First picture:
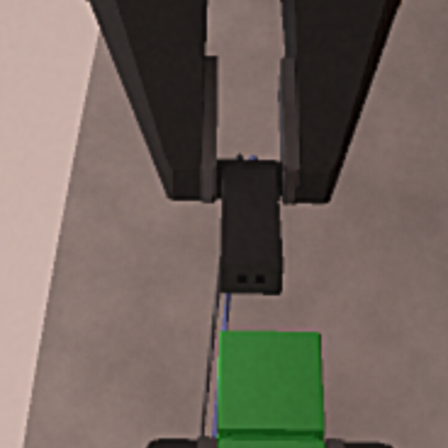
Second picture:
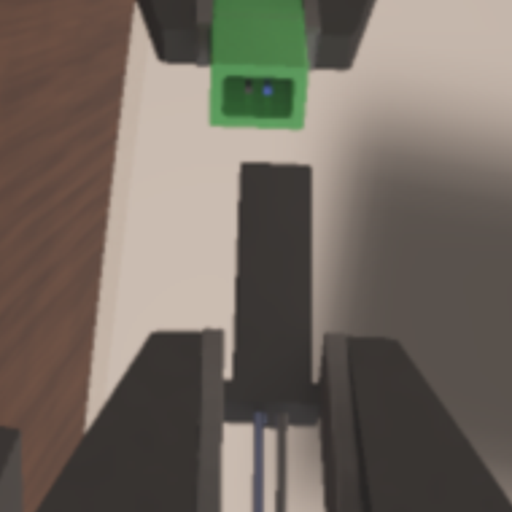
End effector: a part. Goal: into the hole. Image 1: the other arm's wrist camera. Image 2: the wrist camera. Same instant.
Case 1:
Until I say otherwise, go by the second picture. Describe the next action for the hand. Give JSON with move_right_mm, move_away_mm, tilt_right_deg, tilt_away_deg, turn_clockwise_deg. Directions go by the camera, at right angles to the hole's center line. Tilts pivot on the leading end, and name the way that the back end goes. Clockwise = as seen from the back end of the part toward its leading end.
{"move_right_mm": -1.4, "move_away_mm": -2.3, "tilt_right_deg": 2, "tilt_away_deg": -20, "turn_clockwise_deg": 0}

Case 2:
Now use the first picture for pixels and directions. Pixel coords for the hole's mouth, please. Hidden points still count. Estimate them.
(268, 352)

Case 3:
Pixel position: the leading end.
(251, 278)

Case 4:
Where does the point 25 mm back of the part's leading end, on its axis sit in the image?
(249, 178)

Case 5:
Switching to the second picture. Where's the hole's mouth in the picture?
(258, 97)

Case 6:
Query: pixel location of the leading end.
(274, 174)

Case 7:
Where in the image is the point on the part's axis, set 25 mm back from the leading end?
(270, 408)

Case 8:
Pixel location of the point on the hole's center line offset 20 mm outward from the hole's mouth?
(260, 208)

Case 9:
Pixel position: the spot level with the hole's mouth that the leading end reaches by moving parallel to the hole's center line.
(272, 115)

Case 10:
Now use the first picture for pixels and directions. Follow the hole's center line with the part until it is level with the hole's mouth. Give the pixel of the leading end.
(251, 363)

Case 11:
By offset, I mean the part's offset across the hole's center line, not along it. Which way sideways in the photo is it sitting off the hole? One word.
left

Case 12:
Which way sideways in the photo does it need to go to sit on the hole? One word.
right
